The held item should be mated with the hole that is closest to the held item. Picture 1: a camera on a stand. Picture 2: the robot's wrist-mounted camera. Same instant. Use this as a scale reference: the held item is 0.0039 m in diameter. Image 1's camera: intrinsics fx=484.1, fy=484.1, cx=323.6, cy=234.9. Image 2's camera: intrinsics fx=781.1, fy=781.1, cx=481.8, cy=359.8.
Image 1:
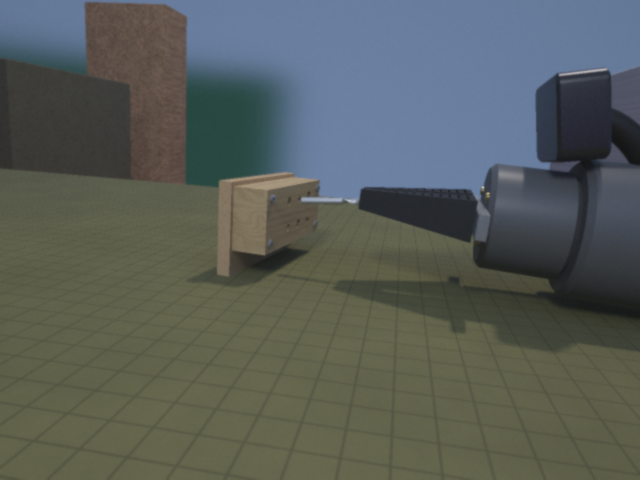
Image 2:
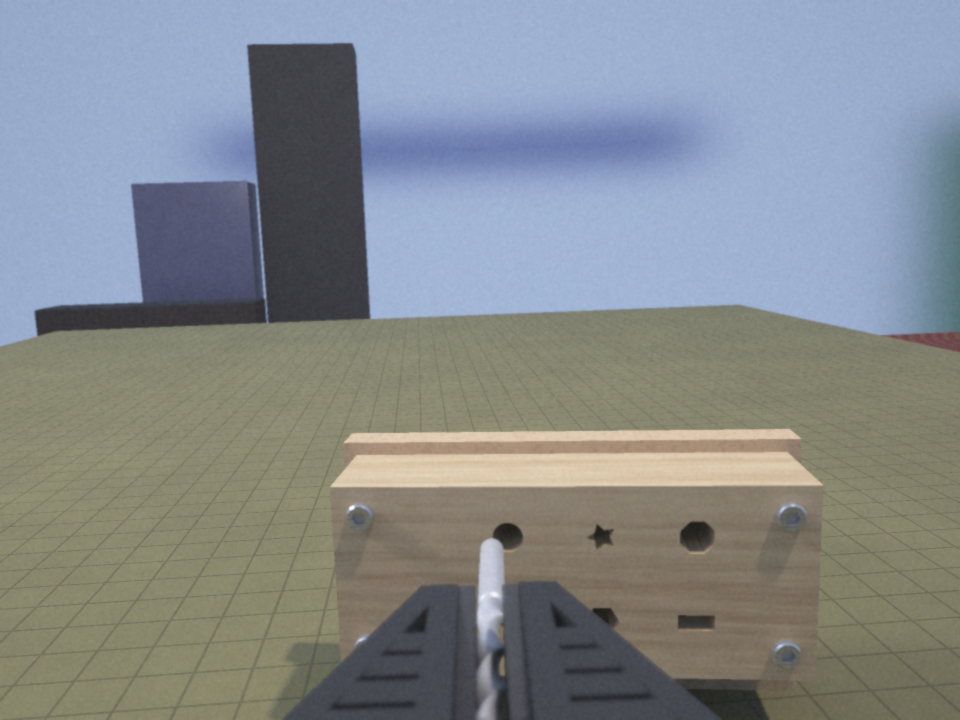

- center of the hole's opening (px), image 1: (289, 201)
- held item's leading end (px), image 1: (301, 200)
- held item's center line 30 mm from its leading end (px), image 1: (350, 201)
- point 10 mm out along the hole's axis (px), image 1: (304, 203)
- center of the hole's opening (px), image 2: (507, 537)
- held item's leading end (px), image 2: (491, 549)
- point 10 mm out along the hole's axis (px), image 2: (504, 560)
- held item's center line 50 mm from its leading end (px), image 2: (491, 695)
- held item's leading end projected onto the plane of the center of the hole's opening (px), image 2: (495, 529)
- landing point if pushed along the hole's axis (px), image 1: (288, 199)
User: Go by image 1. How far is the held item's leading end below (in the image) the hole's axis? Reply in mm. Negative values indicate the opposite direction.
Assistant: -1
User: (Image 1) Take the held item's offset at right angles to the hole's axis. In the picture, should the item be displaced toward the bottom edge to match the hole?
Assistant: Yes
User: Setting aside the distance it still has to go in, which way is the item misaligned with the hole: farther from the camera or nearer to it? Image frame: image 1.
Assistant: Nearer
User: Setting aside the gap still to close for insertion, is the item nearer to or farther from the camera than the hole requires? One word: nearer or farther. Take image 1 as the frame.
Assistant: nearer
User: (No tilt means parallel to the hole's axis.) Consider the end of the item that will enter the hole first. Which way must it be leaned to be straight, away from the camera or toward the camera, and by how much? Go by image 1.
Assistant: Away from the camera, 3°
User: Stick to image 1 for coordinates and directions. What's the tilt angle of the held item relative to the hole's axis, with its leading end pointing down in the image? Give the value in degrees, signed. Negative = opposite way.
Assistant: 6
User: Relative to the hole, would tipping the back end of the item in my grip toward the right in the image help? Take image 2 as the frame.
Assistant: No
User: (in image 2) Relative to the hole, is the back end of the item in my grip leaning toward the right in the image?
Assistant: Yes
